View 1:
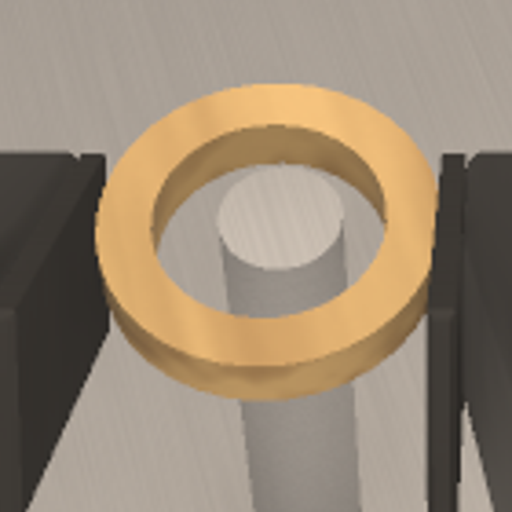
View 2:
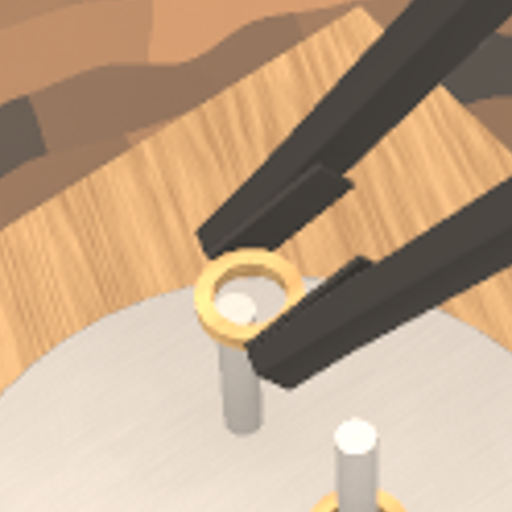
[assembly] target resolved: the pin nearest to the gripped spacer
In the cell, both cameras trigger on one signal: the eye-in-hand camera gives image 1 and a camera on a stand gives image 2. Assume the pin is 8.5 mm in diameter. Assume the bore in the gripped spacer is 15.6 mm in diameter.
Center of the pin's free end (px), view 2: (234, 310)
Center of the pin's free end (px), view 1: (280, 217)

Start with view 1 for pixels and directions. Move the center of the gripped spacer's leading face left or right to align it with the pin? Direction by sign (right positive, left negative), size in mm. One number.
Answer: 0.8
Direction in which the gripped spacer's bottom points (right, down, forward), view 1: [-0.01, 0.68, 0.73]

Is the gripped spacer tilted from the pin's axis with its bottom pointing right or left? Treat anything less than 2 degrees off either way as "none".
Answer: none
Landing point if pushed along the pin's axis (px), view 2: (250, 306)
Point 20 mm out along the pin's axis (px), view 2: (230, 252)
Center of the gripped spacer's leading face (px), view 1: (272, 256)

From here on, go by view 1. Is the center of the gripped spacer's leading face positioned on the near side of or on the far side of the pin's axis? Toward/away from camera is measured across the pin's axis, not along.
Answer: Near side
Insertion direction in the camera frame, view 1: [-0.01, 0.68, 0.73]
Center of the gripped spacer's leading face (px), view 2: (250, 306)
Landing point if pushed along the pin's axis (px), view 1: (272, 257)
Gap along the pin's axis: 0.2 mm

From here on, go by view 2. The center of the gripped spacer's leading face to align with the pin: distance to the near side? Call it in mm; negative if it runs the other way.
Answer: 0.6

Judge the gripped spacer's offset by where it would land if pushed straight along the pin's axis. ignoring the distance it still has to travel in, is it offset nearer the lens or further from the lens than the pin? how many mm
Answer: further from the lens, 0.6 mm
